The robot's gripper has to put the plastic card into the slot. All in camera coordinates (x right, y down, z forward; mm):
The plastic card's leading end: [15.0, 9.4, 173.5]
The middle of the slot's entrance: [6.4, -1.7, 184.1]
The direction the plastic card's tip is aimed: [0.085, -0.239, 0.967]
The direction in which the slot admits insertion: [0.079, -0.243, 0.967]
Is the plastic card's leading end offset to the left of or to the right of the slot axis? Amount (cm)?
Right, 0.96 cm
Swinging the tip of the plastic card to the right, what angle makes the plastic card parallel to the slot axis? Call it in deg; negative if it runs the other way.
0
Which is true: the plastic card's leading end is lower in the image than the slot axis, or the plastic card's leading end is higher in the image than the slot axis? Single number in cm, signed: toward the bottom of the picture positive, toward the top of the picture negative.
0.81
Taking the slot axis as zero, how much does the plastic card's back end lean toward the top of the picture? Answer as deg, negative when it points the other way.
0
